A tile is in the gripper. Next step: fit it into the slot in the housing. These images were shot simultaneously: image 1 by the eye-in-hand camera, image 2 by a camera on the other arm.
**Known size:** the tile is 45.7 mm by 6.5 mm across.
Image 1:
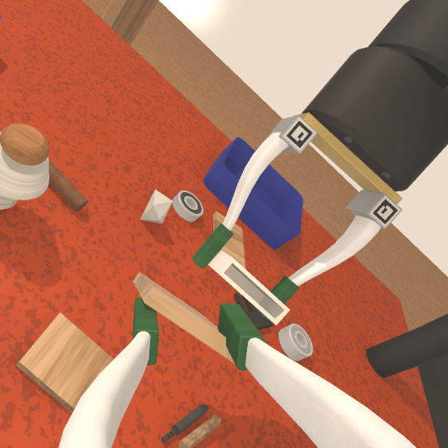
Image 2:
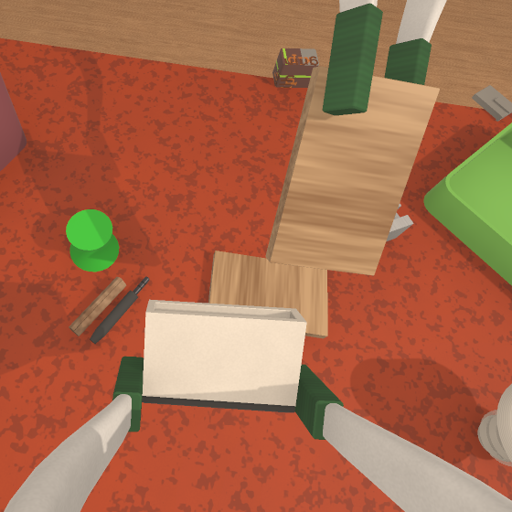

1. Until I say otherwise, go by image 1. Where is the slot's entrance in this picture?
(254, 292)
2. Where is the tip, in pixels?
(168, 298)
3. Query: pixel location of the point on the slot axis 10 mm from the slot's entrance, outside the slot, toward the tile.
(261, 297)
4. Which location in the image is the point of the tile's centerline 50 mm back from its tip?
(185, 316)
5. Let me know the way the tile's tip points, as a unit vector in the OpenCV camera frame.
[-0.11, 0.06, 0.99]
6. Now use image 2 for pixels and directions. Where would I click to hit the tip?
(319, 266)
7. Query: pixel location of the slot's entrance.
(224, 310)
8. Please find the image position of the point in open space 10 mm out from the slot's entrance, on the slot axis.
(226, 282)
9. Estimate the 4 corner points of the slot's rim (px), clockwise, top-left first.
(155, 302), (290, 310), (296, 318), (154, 309)
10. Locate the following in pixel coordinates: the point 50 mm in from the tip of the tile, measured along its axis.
(356, 144)
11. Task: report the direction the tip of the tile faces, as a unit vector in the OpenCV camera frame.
[-0.15, 0.93, 0.34]
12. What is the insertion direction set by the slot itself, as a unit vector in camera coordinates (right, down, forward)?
[-0.05, 0.97, 0.23]
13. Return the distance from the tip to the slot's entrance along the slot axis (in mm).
9.2 mm
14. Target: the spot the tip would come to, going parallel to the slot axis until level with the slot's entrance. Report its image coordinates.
(316, 287)
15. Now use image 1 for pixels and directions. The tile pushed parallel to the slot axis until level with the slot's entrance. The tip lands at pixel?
(165, 293)
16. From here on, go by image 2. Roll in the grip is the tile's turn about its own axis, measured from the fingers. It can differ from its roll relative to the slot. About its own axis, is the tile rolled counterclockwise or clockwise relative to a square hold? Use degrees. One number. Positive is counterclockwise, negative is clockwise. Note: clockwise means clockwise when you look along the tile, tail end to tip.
-30
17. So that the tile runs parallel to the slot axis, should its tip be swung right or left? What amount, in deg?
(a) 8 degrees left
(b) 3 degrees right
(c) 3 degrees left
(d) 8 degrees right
d
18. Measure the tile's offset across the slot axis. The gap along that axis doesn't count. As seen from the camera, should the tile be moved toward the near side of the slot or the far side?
near
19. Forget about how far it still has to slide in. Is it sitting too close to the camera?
No
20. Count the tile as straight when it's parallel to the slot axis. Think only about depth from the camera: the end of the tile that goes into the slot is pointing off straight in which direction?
Away from the camera
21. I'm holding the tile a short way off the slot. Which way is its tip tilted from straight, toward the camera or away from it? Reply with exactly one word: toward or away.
away
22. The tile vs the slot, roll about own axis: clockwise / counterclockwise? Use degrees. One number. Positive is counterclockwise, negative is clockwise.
7
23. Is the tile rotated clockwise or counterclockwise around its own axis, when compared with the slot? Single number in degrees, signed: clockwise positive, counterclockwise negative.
-7
